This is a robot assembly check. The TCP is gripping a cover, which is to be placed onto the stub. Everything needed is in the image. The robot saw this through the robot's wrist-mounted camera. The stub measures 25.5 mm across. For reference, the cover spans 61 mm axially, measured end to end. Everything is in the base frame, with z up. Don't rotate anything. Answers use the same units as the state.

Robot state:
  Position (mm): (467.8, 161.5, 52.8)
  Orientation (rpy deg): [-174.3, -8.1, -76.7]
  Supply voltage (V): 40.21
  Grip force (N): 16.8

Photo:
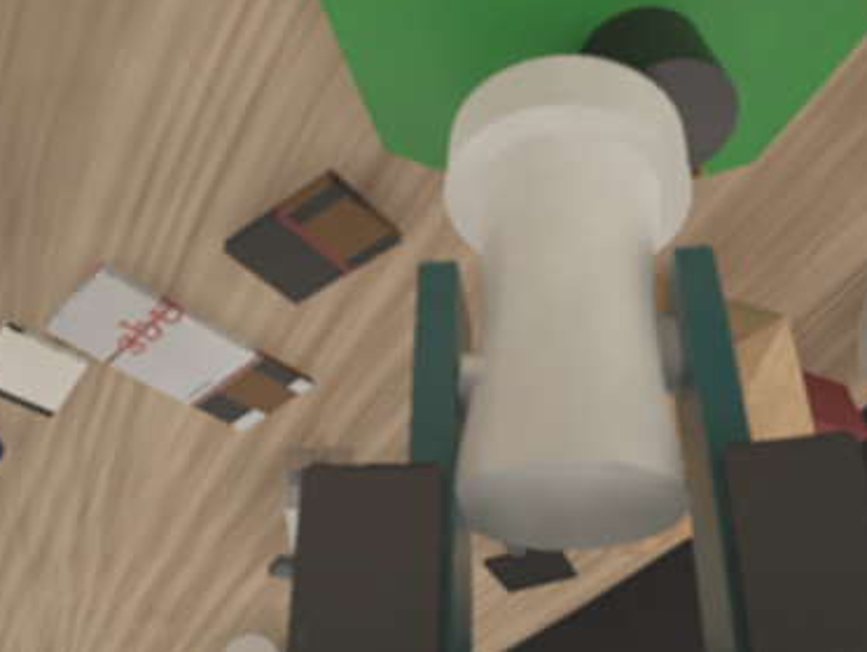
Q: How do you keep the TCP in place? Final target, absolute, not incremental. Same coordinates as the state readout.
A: (467.8, 161.5, 52.8)
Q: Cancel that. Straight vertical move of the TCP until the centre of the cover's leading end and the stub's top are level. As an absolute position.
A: (467.8, 161.5, 48.4)
